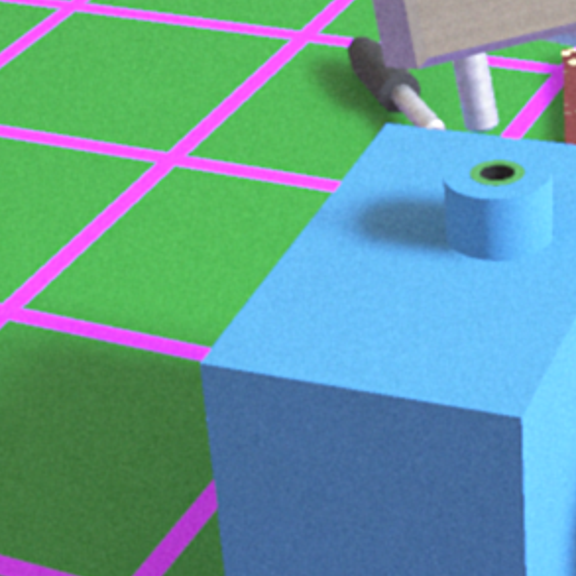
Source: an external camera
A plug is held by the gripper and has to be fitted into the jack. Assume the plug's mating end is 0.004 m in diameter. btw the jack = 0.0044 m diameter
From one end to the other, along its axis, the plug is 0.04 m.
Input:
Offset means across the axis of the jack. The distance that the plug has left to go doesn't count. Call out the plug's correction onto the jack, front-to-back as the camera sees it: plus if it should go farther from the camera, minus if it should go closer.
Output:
+2 mm

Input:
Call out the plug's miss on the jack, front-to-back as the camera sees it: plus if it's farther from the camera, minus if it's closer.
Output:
-2 mm

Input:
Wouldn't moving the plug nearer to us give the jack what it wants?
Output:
No

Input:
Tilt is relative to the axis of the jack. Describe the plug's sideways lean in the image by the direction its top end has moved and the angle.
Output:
Left, 8.0°

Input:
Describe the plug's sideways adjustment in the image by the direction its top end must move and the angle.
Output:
Right, 8.0°

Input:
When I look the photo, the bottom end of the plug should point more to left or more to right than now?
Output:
left

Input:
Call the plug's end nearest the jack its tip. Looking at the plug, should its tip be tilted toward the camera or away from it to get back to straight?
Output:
away

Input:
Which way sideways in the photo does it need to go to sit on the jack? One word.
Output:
right

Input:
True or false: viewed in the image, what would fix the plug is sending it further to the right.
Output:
True
